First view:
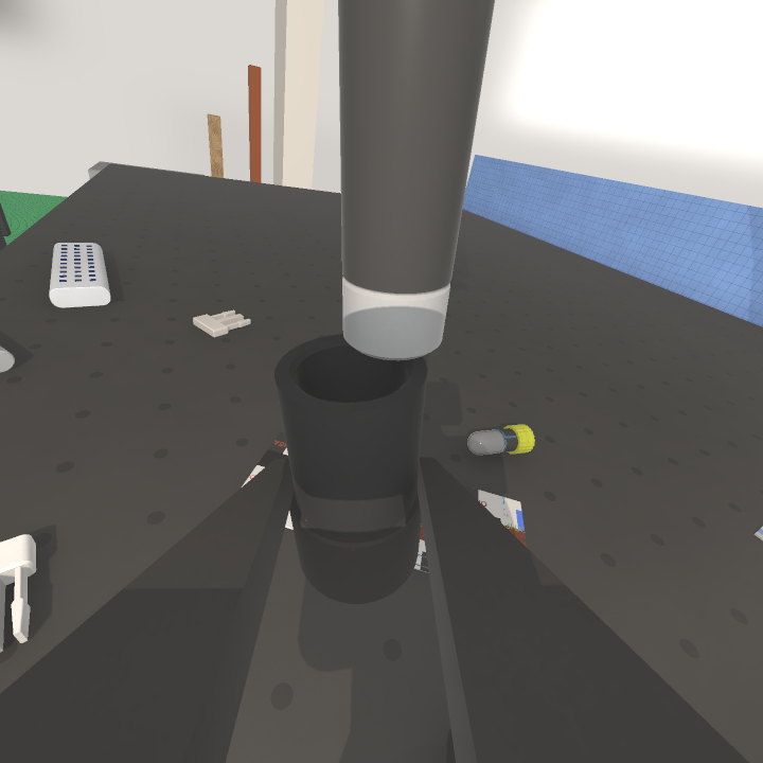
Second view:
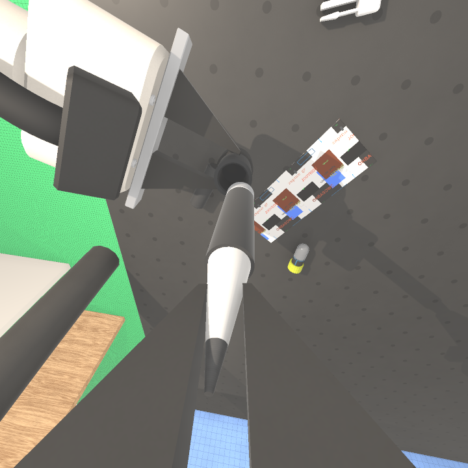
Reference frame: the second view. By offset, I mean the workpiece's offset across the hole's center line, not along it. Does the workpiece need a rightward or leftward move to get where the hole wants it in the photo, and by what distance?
Leftward, 5.5 mm
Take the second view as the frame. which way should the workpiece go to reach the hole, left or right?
left
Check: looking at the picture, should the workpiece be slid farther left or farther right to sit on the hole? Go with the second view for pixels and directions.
Farther left
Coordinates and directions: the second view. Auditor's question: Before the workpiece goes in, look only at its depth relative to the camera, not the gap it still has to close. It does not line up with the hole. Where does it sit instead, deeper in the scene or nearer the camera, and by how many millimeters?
Deeper in the scene, 9.1 mm
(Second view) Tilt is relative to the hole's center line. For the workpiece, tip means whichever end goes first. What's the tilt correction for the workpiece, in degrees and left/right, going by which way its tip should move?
2° left
